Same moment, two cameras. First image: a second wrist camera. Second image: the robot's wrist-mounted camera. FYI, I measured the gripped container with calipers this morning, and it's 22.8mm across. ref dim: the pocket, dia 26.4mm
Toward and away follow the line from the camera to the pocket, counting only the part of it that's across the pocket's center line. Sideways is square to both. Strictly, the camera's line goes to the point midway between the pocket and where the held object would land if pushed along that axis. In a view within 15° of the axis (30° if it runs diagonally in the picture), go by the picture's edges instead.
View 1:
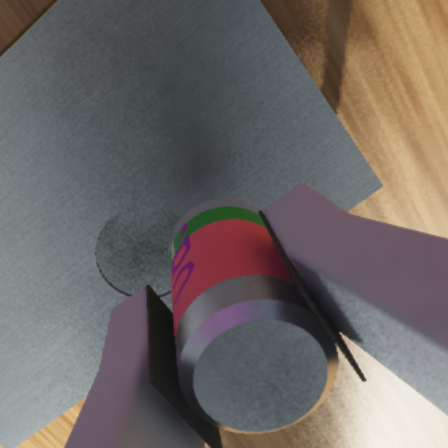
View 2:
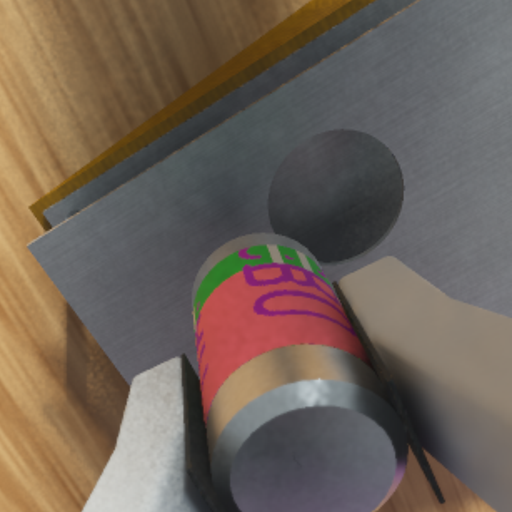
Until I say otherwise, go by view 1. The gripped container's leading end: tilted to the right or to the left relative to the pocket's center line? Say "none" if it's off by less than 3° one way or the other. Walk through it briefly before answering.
Leading end at [221, 246]
30 mm back along its center line: [240, 312]
If it were straight, that would be at [242, 316]
The difference has a component of 1.7 px to the left
At about 5.94 px/mm, that's 1.7 / 5.94 = 0.3 mm
Its rear end leans asin(0.3 / 30) = 1° that way, so its leading end points to the right
Answer: none

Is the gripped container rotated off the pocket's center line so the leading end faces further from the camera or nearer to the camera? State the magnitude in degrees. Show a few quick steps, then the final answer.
Leading end at [221, 246]
30 mm back along its center line: [240, 312]
If it were straight, that would be at [242, 316]
The difference has a component of 4.1 px nearer to the camera
At about 5.08 px/mm, that's 4.1 / 5.08 = 0.8 mm
Its rear end leans asin(0.8 / 30) = 2° that way, so its leading end points further from the camera
Answer: 2° further

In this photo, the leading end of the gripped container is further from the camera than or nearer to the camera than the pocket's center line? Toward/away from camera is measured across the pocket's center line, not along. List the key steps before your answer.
View 1: leading end at [221, 246], pocket at [146, 254]
View 2: leading end at [257, 293], pocket at [335, 200]
Let g be the gap along the axis, d the offset away from view 1's camera, and s the offset to the right in view 1
s ≈ 17.6 mm
In view 1 it looks -1.2 mm out along the axis: 0.4 g + 0.91 d - 0.13 s = -1.2
In view 2 it looks 3.9 mm out along the axis: 0.35 g - 0.72 d - 0.61 s = 3.9
Solving: g = 23.3 mm, d = -9.0 mm
Answer: Nearer

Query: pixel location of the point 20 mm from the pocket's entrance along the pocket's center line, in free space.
[147, 289]

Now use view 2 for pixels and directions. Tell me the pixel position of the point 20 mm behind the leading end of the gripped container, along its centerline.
[274, 348]

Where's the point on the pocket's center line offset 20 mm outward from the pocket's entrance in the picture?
[360, 233]

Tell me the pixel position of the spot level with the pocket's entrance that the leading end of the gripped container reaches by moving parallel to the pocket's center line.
[243, 247]

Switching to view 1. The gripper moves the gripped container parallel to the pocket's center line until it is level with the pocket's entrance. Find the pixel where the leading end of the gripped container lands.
[209, 210]
